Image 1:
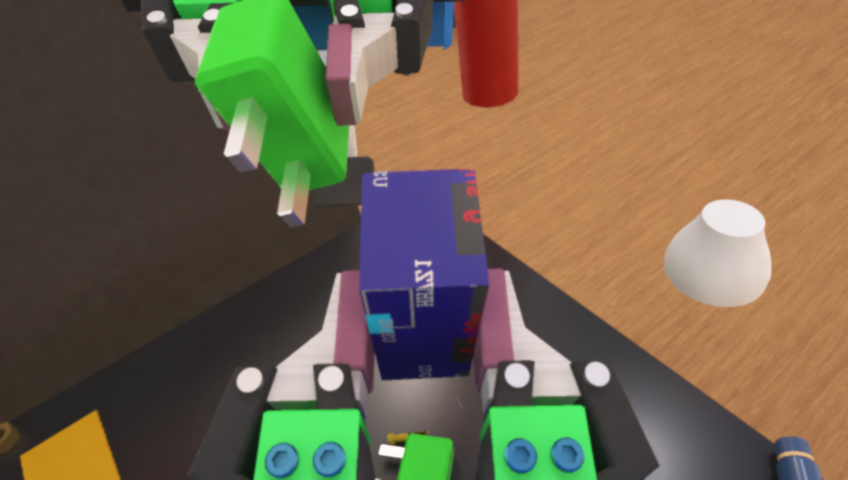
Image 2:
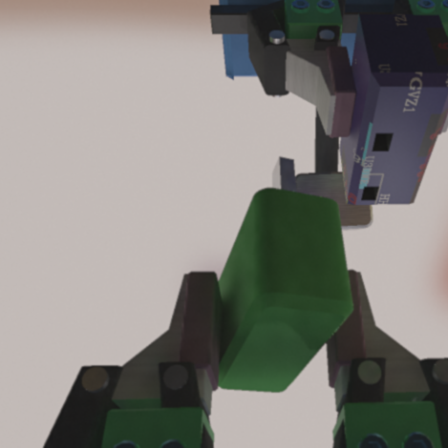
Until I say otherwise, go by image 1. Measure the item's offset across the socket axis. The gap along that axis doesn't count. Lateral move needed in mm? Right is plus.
29.9 mm
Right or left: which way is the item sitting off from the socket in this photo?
left
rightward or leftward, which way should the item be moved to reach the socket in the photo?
rightward
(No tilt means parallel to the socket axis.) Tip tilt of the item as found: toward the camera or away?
As found, the tip is tilted 3° toward the camera.
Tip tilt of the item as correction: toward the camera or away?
As correction, the tip should be tilted 3° away from the camera.
